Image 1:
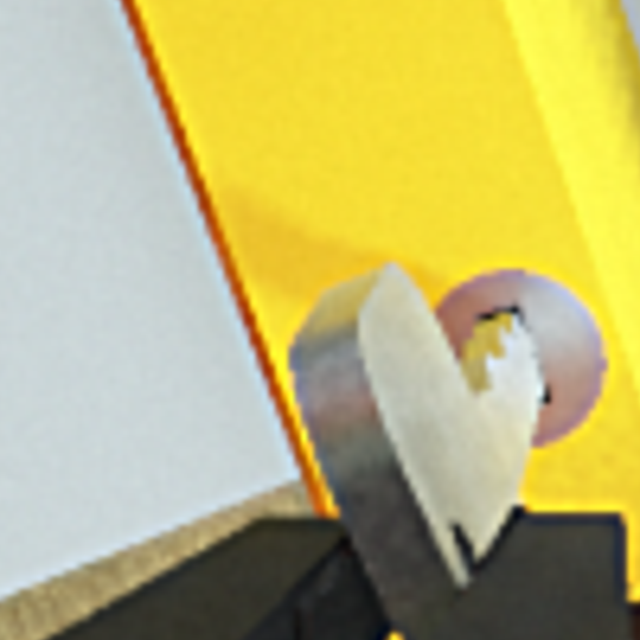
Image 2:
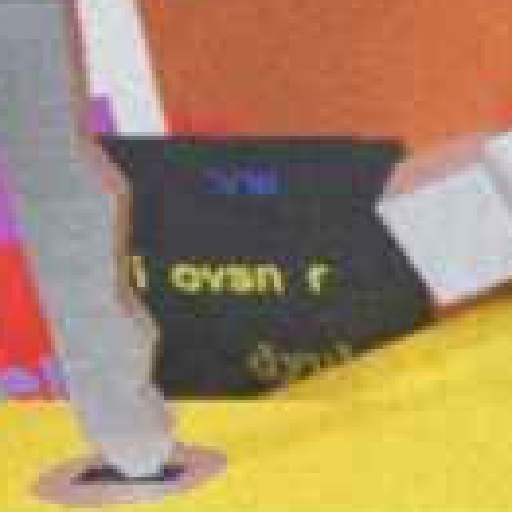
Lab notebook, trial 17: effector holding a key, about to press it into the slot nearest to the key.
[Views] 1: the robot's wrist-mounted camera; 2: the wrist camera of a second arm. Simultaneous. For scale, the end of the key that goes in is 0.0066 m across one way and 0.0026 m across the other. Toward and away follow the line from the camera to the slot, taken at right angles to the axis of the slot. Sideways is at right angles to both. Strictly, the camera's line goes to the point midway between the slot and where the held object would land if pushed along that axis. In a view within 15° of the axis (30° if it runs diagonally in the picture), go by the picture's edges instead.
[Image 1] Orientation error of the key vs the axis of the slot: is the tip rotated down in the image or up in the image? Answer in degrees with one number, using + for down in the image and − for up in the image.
1
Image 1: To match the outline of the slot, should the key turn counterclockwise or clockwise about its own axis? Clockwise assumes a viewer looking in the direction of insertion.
Clockwise
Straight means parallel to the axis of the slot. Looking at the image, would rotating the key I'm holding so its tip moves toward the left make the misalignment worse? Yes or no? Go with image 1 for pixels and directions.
Yes
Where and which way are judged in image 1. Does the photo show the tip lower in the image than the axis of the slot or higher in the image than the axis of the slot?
Higher
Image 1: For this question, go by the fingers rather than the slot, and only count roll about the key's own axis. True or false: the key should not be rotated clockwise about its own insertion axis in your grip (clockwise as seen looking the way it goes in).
False
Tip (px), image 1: (509, 340)
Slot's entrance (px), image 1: (513, 360)
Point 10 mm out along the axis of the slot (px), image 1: (486, 397)
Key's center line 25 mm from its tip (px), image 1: (481, 429)
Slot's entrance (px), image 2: (131, 474)
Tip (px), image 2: (149, 467)
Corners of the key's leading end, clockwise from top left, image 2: (140, 459), (169, 458), (158, 475), (128, 476)
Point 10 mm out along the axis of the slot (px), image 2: (103, 340)
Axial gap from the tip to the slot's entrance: 0.7 mm
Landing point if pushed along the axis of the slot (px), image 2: (151, 476)
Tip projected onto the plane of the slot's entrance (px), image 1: (510, 337)
